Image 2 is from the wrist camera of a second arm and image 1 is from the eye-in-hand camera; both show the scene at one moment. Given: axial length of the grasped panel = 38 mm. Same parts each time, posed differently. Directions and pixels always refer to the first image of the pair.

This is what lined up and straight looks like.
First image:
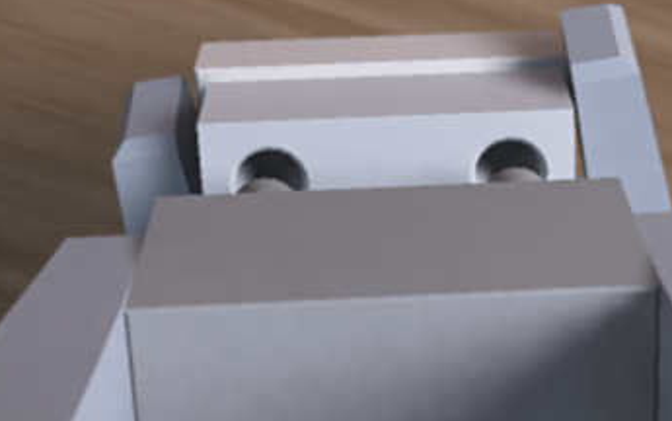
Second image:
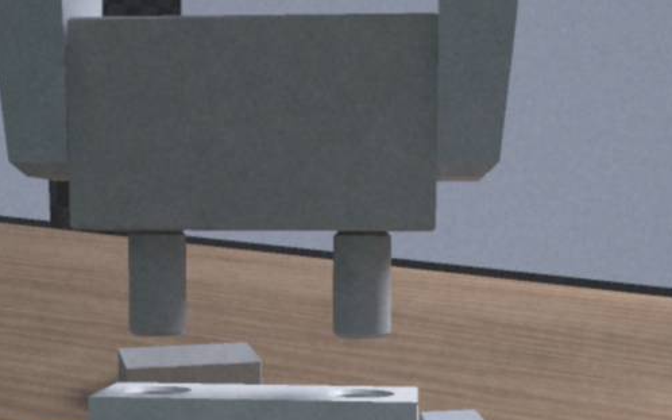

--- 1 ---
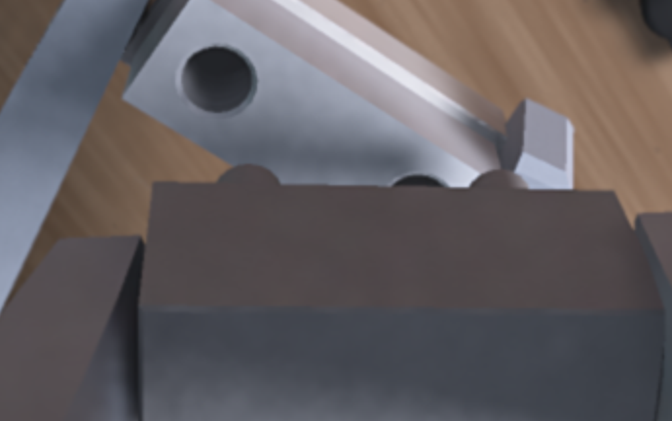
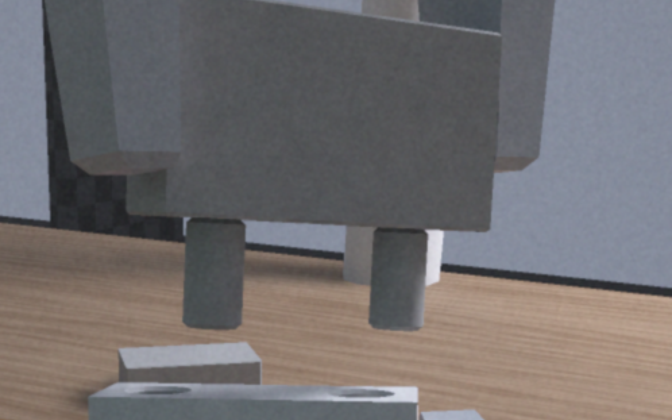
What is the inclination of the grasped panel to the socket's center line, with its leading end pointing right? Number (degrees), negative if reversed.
-2
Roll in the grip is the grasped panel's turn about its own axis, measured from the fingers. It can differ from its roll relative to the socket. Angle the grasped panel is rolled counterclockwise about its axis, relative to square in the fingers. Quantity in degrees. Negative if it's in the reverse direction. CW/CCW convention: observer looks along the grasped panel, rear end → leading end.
-6
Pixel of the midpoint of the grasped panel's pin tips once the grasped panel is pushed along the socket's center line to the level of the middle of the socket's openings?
x=371, y=166
